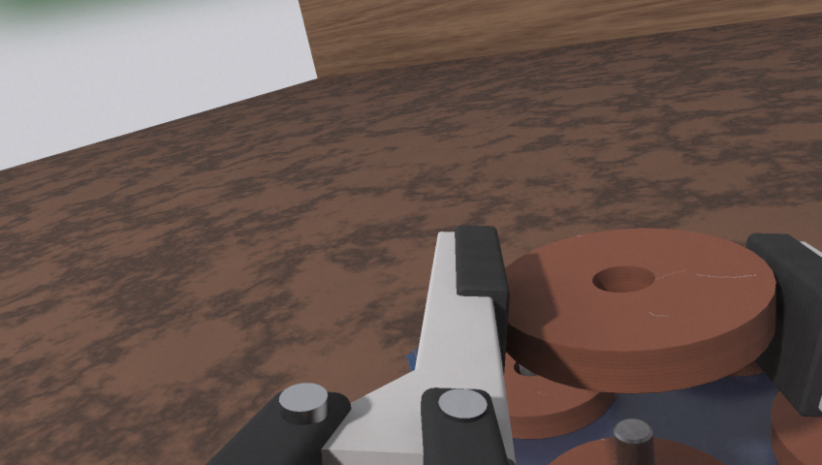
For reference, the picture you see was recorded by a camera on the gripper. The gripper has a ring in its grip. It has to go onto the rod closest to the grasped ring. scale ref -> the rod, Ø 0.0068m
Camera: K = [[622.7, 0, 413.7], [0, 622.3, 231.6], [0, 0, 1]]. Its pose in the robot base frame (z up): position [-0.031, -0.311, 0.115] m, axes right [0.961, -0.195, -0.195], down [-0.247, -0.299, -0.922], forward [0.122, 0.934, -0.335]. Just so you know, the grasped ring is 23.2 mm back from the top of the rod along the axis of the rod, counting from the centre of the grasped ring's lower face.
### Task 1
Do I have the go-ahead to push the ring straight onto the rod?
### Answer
Yes. It's lined up and straight, so slide it straight on.
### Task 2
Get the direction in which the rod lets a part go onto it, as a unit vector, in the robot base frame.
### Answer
[0.00, 0.00, -1.00]
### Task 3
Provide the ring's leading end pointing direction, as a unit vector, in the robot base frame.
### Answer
[0.00, 0.00, -1.00]
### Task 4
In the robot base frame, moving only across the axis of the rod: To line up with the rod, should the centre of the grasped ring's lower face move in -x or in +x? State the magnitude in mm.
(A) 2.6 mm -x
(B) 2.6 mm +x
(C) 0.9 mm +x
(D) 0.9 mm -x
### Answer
D
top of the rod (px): (632, 429)
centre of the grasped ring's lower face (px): (626, 316)
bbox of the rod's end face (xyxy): [616, 418, 649, 439]
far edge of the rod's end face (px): (631, 418)
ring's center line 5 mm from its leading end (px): (624, 290)
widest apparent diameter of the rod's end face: 34 px
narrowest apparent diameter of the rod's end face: 21 px
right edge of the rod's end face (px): (649, 429)
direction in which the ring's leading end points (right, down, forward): [0.19, 0.92, 0.34]
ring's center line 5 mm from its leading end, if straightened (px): (624, 290)
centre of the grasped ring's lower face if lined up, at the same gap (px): (622, 318)
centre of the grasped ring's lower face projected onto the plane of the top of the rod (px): (636, 426)
